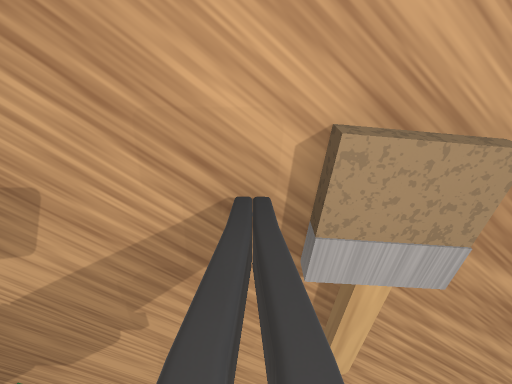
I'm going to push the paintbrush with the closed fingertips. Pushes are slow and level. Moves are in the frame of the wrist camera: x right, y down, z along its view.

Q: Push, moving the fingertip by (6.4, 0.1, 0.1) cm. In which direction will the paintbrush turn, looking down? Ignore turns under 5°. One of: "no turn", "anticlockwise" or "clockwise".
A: clockwise
